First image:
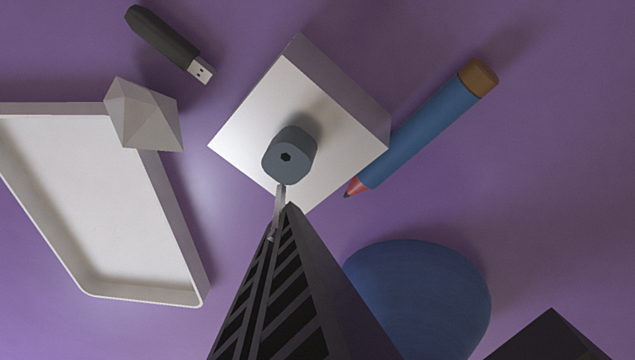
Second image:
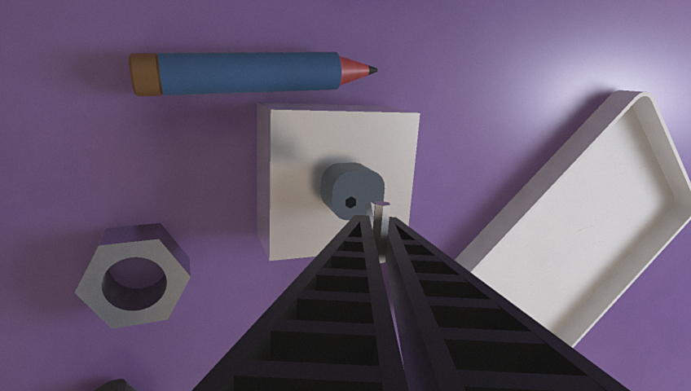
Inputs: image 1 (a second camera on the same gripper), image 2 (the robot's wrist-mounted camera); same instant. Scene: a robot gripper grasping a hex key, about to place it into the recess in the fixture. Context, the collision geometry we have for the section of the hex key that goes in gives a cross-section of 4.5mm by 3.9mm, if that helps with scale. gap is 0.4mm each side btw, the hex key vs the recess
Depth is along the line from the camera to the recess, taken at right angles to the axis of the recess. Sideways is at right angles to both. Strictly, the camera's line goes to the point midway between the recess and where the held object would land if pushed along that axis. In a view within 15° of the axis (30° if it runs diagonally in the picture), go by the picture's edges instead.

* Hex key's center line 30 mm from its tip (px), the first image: [278, 221]
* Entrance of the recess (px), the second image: [350, 202]
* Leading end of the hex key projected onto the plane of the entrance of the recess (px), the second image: [351, 193]
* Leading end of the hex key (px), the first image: [281, 187]

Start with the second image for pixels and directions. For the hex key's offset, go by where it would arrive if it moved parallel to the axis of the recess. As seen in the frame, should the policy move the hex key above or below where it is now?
Below

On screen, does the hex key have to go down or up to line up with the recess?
Down
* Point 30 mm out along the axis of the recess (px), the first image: [267, 199]
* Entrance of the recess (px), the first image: [285, 157]
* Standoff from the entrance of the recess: 1.9 cm
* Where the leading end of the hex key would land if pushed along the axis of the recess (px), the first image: [291, 162]
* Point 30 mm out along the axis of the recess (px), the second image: [381, 228]

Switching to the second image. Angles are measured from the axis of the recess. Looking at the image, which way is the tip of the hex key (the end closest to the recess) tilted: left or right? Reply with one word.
right

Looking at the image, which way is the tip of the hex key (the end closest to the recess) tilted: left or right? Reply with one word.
right
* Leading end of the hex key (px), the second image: [370, 207]
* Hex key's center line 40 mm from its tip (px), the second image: [378, 251]

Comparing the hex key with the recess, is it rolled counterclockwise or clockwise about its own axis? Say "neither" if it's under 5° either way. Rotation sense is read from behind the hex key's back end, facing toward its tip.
neither
